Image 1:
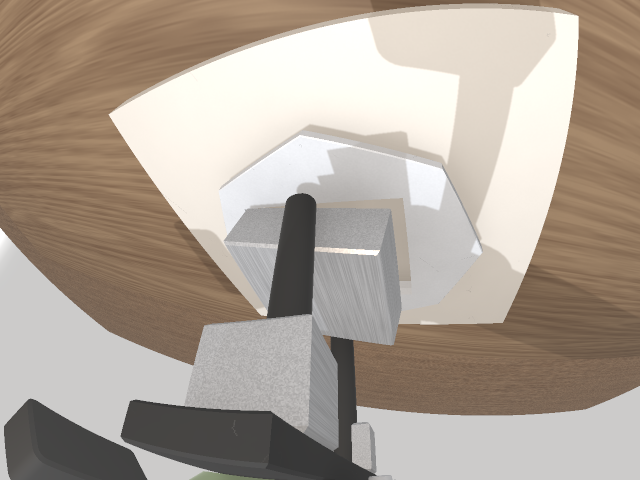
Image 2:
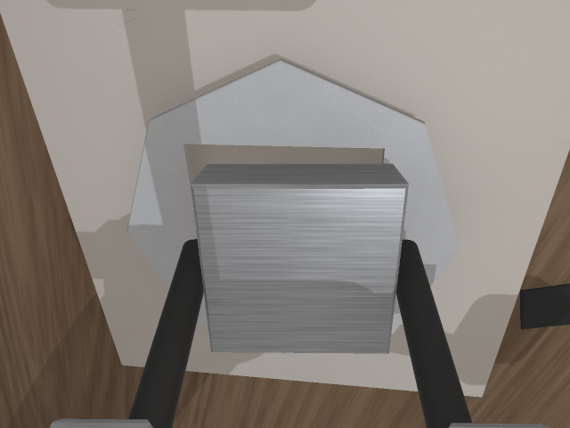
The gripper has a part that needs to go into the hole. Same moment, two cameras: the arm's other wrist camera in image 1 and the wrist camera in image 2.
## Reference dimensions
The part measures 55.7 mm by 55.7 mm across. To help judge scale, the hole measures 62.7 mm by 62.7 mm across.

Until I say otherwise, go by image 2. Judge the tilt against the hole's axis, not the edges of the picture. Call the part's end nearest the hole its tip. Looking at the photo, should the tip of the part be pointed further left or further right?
It should be pointed further right.
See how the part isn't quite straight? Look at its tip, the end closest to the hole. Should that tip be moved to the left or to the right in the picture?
Right
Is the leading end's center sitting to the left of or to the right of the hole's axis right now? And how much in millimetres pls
Right, 6 mm
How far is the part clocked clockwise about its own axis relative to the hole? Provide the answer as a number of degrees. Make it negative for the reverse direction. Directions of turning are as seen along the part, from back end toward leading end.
0
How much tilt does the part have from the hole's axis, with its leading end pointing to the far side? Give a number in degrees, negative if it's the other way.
7
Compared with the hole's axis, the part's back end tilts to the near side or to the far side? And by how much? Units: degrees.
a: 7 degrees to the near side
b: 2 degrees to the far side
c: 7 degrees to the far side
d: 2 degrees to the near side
a
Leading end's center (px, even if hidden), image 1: (330, 260)
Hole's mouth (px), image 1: (336, 256)
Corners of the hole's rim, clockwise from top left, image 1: (244, 209), (402, 198), (411, 294), (295, 291)
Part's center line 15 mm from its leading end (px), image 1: (318, 289)
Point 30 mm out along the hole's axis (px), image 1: (322, 317)
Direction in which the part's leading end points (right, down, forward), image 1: [0.32, -0.69, 0.65]
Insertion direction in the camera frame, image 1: [0.21, -0.76, 0.62]
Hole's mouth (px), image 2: (284, 232)
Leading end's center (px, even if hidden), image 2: (299, 244)
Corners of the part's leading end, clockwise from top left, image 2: (211, 166), (388, 165), (374, 311), (225, 310)
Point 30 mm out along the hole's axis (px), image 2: (269, 289)
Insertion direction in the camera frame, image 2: [0.11, -0.48, 0.87]
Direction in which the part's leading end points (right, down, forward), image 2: [0.02, -0.40, 0.92]
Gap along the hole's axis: 7 mm
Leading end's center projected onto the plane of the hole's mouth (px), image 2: (301, 233)
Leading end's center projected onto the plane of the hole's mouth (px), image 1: (333, 247)
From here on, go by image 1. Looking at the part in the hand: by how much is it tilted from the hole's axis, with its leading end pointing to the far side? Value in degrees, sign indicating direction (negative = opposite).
3
